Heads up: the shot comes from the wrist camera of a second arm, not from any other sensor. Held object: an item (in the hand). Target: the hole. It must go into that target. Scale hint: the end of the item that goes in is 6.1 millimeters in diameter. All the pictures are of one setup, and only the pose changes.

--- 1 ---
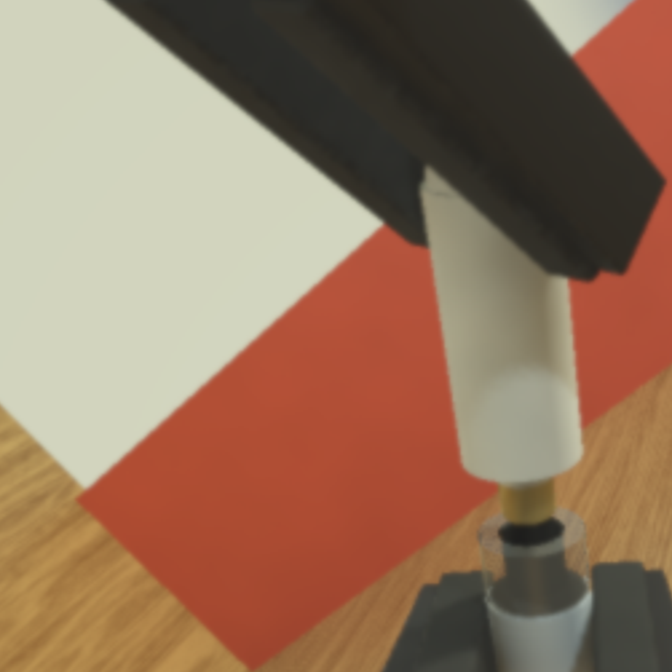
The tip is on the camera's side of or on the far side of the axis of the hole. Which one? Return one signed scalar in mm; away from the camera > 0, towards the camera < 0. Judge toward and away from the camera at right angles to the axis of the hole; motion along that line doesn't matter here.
0
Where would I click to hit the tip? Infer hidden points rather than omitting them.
(529, 511)

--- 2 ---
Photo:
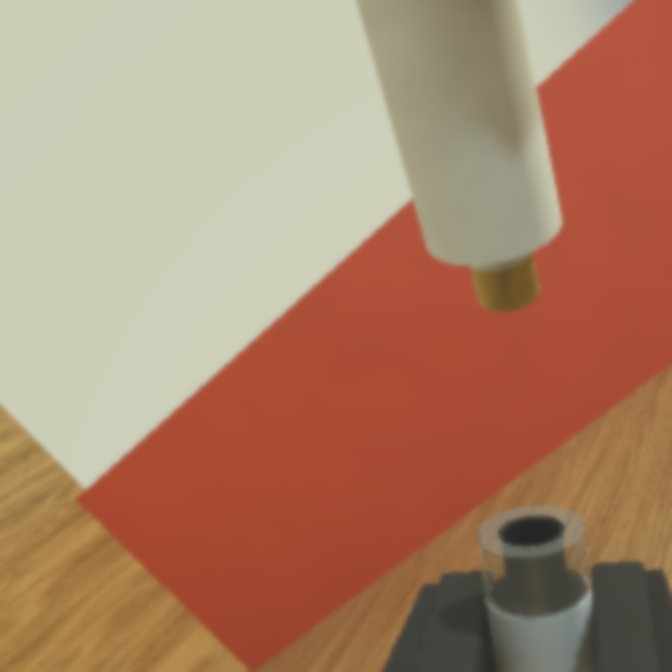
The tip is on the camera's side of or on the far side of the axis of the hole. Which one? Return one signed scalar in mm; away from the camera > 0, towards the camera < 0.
-2
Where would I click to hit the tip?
(509, 297)

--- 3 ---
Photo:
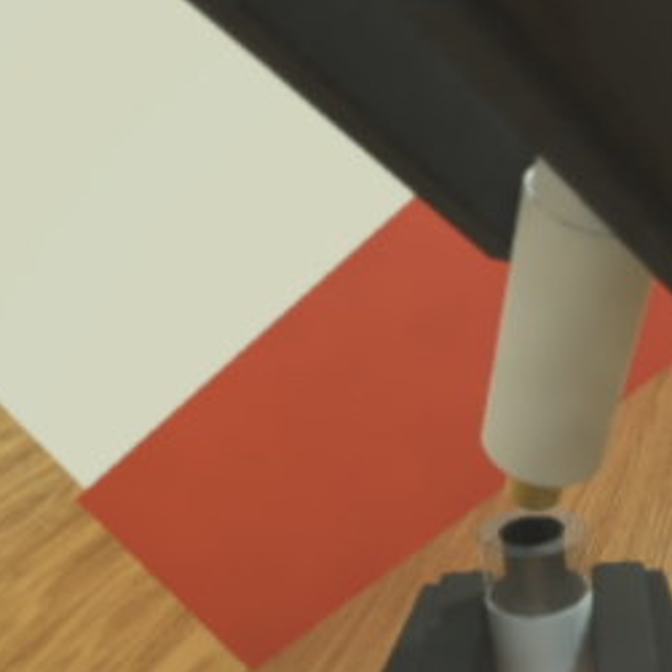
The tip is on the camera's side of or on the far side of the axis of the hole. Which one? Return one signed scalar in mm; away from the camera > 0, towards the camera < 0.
-1
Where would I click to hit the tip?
(533, 492)

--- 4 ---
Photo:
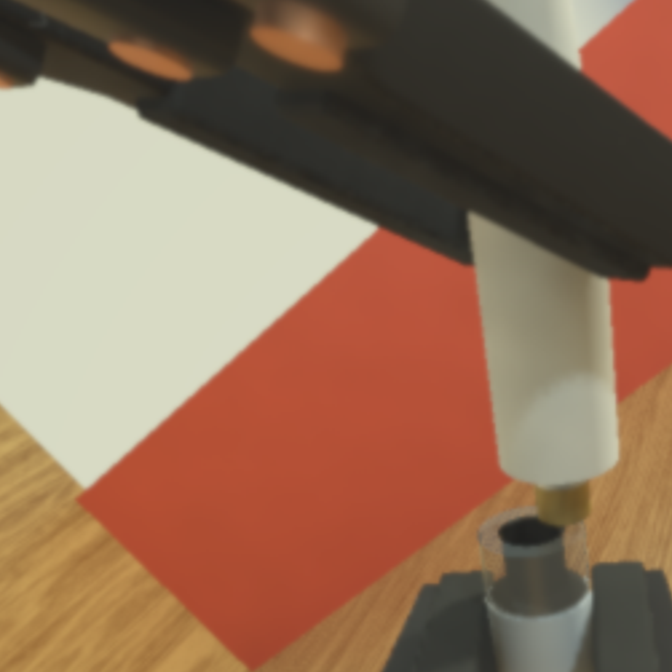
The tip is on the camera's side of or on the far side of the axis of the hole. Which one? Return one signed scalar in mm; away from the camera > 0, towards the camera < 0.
0
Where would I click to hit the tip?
(564, 513)

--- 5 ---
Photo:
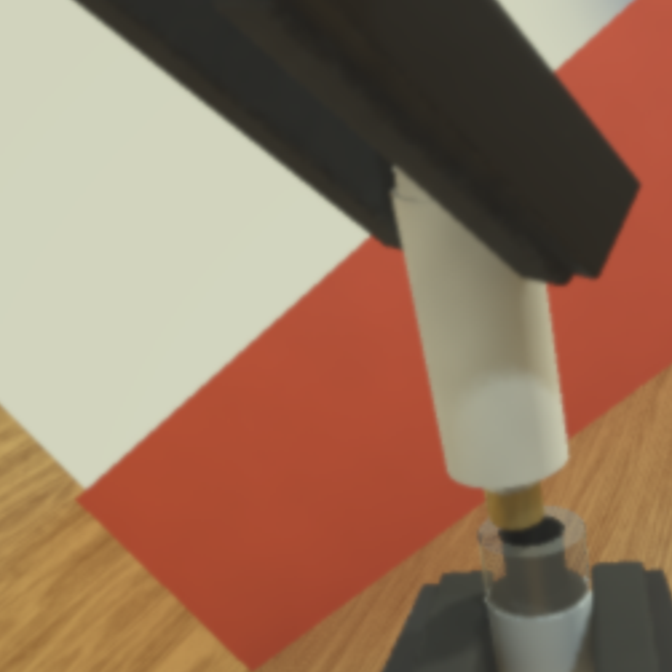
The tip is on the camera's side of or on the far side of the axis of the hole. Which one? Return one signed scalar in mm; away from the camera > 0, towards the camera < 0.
-1
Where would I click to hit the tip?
(517, 516)

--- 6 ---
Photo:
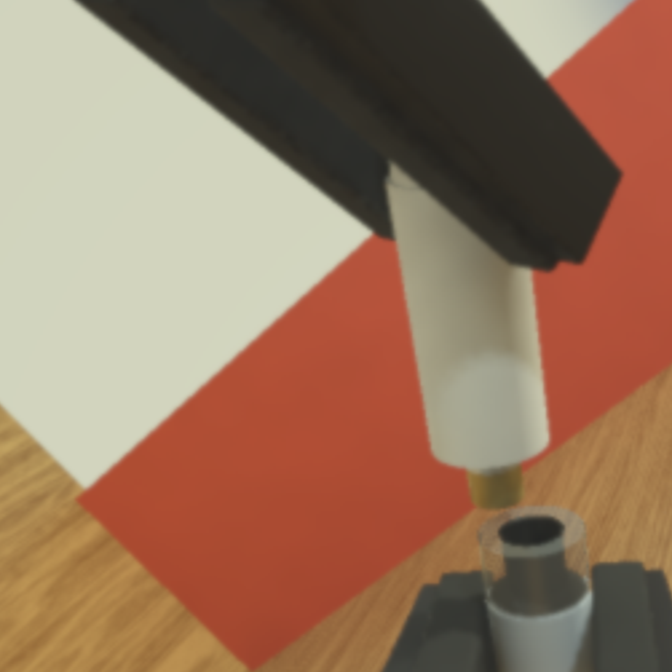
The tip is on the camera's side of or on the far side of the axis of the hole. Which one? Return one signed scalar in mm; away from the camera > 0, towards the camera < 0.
+4
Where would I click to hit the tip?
(498, 498)

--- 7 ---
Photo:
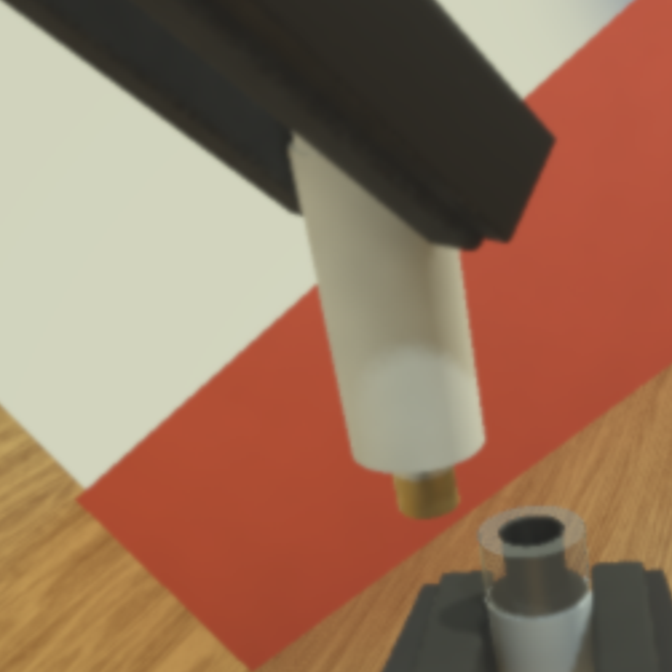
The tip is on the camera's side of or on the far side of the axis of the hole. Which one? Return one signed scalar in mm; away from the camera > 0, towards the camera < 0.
-7
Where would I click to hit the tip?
(429, 505)

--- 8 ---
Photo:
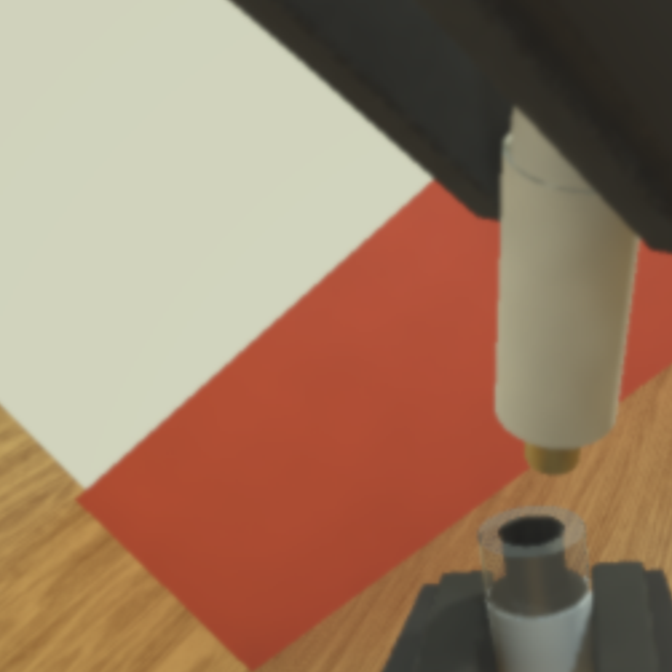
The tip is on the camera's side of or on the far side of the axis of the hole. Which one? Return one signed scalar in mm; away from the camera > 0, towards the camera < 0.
+3
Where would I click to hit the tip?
(552, 457)
